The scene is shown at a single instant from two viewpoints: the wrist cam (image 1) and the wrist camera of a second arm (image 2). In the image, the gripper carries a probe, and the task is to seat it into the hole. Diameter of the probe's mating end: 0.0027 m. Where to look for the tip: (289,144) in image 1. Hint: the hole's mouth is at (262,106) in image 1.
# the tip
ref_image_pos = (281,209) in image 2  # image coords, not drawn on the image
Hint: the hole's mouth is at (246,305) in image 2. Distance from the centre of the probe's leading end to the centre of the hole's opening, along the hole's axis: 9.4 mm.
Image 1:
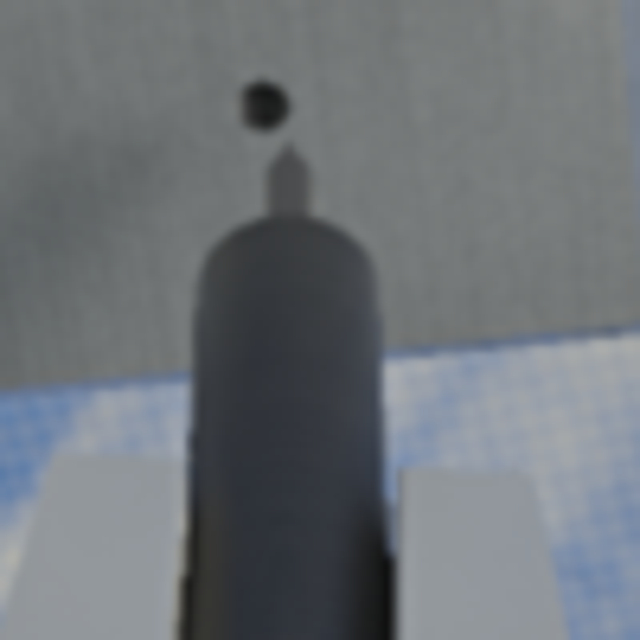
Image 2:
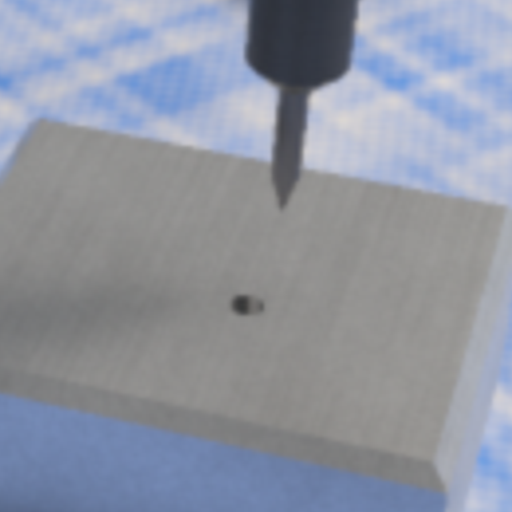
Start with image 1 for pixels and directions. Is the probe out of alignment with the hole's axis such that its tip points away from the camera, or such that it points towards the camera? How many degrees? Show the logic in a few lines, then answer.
If it were straight, the probe would be seen about 26° from end-on
It's seen about 27° from end-on
Its back end leans 27 - 26 = 1° away from the camera, so its tip points towards the camera
Final answer: Towards, 1°

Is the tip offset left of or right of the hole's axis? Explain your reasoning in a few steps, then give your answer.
Tip at (289,144), hole at (262,106)
Gap along the axis ≈ 9.4 mm
Pushed straight in, it lands at (293,66)
Its miss has a component of 27.8 px right
Scale that way ≈ 18.65 px/mm
Offset = 27.8 / 18.65 = 1.5 mm
Final answer: Right

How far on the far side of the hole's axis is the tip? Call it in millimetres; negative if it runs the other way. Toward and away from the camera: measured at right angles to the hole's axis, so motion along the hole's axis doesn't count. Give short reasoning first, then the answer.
Image 1: tip at (289,144), hole at (262,106)
Image 2: tip at (281,209), hole at (246,305)
Let g be the gap along the axis, d the offset away from image 1's camera, and s the offset to the right in image 1
s ≈ 1.5 mm
In image 1 it looks 1.8 mm out along the axis: 0.43 g + 0.9 d - 0.01 s = 1.8
In image 2 it looks 8.6 mm out along the axis: 0.8 g - 0.55 d - 0.22 s = 8.6
Solving: g = 9.4 mm, d = -2.5 mm
Final answer: -2.5
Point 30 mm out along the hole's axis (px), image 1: (243,383)
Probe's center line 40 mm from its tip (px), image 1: (285,585)
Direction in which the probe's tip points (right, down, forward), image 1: [0.06, -0.58, 0.81]
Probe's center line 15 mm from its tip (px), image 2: (297,64)
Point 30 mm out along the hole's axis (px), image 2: (272,12)
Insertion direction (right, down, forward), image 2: [0.01, 0.83, 0.55]
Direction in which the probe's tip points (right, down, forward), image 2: [0.00, 0.82, 0.58]
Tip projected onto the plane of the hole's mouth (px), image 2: (273,296)

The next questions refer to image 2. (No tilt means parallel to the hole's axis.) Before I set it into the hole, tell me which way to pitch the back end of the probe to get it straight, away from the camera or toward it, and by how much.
Away from the camera by 2°

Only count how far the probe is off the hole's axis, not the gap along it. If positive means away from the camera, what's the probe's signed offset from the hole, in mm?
+1.8 mm

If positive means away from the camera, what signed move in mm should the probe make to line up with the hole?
-1.8 mm
